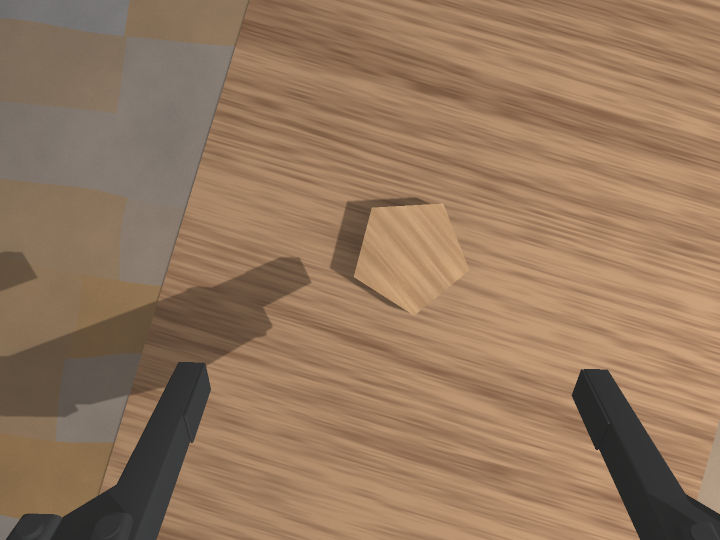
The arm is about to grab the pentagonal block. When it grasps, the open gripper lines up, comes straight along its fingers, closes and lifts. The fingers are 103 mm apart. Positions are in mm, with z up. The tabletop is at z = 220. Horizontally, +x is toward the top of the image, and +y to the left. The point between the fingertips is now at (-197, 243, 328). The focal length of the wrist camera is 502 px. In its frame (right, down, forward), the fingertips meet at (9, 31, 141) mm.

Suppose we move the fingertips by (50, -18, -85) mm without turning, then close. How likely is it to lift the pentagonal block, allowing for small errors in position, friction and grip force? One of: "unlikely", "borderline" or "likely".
unlikely

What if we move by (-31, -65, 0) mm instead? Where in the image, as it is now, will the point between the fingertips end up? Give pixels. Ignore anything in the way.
(625, 489)

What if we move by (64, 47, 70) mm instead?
(93, 27)

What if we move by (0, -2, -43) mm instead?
(388, 355)

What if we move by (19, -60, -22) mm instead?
(571, 306)

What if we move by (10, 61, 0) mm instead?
(175, 343)

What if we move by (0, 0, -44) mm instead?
(384, 355)

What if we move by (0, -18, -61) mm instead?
(427, 348)
